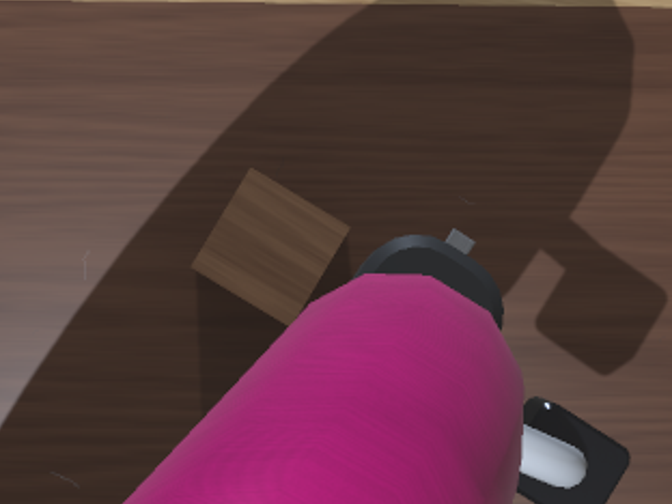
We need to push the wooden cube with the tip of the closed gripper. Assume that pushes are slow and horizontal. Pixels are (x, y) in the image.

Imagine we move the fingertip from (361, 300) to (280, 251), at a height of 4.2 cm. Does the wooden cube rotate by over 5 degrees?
No
